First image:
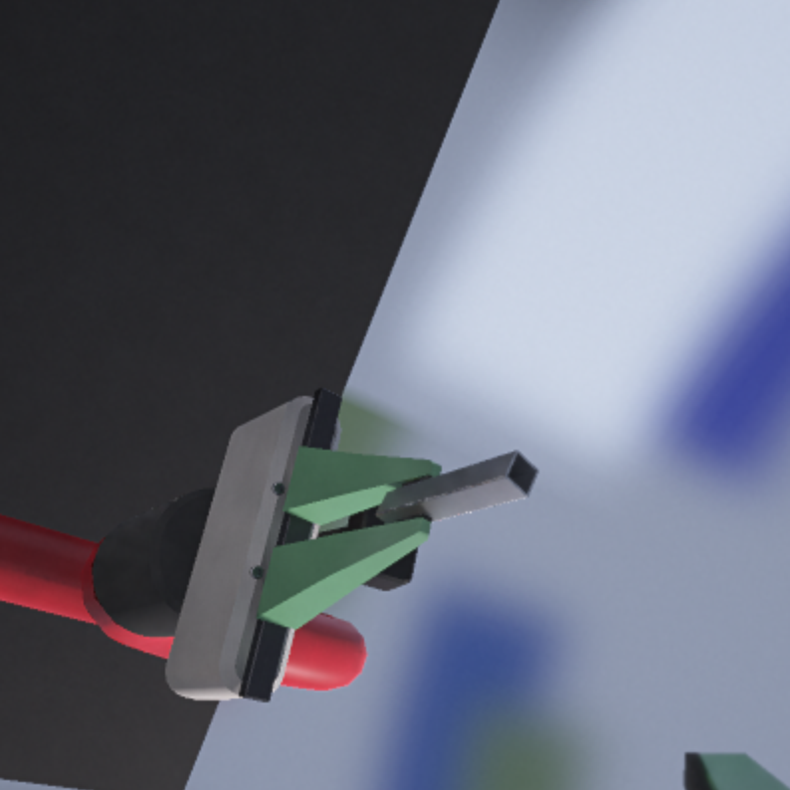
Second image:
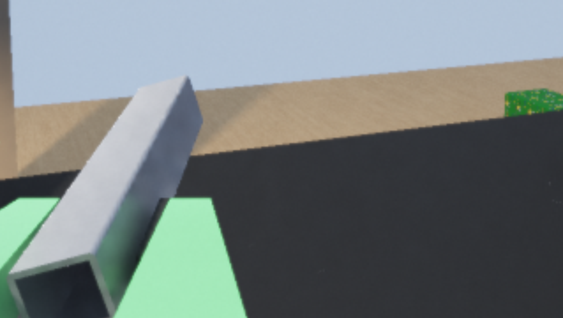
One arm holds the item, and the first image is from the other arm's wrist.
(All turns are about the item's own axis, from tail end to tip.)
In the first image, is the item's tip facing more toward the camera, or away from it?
Toward
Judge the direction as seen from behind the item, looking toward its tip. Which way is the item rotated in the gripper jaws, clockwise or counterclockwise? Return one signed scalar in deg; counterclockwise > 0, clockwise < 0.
+16
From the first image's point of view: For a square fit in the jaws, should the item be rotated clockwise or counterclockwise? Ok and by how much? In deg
16 deg counterclockwise
